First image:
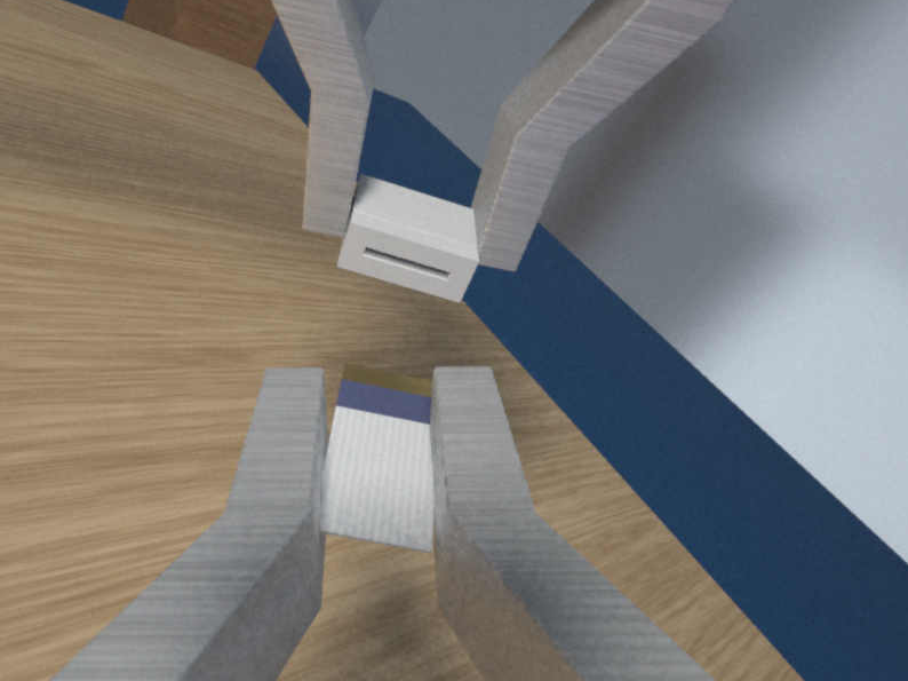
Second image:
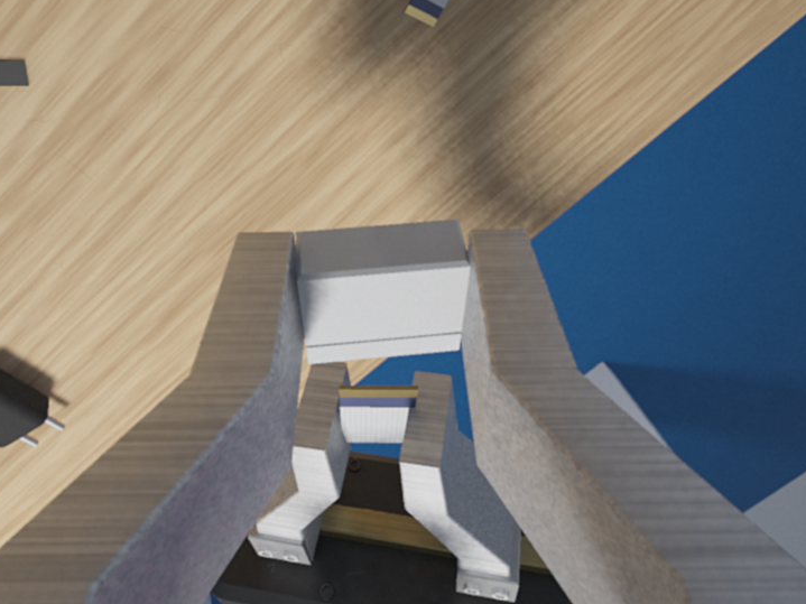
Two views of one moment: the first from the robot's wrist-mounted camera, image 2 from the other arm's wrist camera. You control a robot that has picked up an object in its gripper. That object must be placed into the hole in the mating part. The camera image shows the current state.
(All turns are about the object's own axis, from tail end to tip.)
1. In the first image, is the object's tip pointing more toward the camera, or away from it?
away
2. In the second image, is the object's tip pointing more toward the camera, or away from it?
toward
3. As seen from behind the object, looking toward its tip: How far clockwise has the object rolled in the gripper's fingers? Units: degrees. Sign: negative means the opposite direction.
10
